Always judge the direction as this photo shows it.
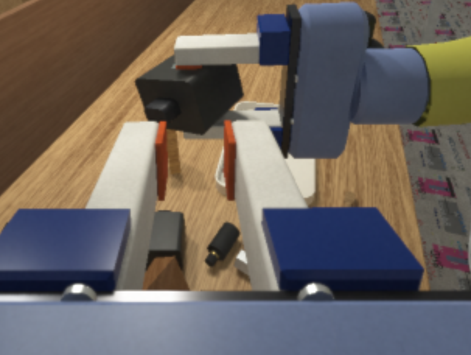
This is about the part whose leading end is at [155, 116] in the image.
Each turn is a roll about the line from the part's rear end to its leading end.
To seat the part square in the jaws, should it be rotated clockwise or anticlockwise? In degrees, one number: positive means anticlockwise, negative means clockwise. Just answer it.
-14
